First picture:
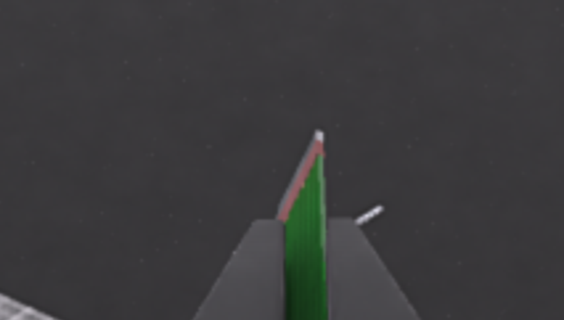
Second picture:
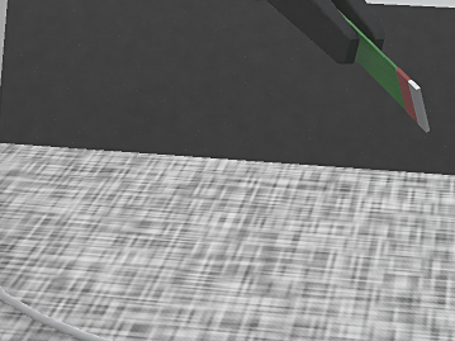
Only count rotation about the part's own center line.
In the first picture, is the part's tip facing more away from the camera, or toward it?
away

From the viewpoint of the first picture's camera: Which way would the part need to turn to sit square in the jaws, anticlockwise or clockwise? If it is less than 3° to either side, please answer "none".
anticlockwise

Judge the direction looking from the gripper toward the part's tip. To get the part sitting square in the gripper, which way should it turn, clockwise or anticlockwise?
anticlockwise

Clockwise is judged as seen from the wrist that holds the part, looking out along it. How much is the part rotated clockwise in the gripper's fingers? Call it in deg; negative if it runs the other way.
26
